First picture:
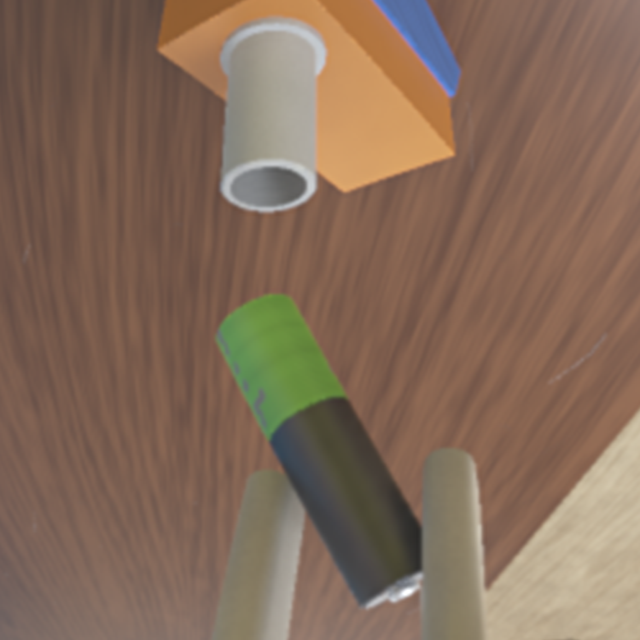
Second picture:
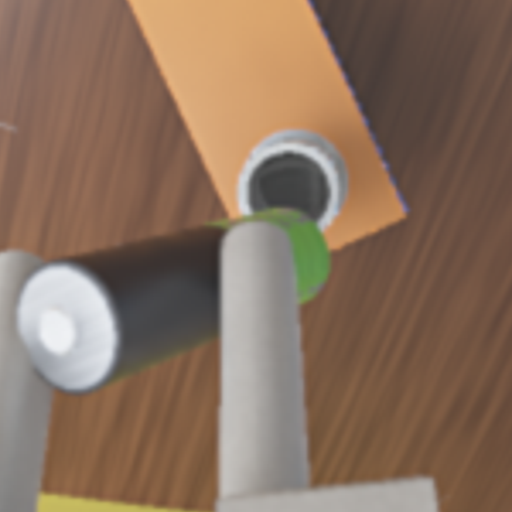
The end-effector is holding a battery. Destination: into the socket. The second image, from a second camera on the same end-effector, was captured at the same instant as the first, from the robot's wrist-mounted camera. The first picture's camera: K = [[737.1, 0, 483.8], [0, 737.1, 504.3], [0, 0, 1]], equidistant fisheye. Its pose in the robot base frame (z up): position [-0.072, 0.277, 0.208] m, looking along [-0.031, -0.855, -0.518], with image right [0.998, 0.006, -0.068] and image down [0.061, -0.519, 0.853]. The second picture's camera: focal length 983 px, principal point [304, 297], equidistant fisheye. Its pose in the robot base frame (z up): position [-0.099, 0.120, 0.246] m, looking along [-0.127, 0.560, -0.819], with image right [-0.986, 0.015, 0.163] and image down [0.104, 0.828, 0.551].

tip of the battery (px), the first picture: [254, 320]
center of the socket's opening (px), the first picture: [268, 187]
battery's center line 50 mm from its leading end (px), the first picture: [402, 586]
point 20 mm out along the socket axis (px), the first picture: [268, 281]
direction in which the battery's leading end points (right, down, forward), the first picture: [-0.51, -0.85, 0.11]
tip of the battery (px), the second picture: [286, 256]
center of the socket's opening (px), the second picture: [288, 192]
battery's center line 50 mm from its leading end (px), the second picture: [64, 329]
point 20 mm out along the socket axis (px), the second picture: [283, 201]
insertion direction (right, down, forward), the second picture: [0.03, -0.17, 0.98]
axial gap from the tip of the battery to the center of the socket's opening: 30.4 mm
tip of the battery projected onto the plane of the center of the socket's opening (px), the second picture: [294, 234]
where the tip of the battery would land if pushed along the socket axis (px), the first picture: [255, 168]
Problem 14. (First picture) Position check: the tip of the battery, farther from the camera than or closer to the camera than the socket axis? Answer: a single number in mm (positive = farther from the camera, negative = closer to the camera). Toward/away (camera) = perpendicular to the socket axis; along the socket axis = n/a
-6.9
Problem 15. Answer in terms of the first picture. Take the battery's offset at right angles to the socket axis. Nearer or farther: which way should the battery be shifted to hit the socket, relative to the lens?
Farther
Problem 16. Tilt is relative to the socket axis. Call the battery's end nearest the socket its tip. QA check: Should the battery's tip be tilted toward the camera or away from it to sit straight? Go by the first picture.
The tip should be tilted 8° toward the camera.
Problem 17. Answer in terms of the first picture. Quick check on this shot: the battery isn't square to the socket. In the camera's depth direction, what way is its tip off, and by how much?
Away from the camera, 8°
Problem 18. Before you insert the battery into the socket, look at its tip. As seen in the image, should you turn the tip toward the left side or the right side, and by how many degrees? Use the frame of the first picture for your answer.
The right side, 24 degrees
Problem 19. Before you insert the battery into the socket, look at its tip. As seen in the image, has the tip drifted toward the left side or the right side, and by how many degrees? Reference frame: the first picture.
The left side, 24 degrees
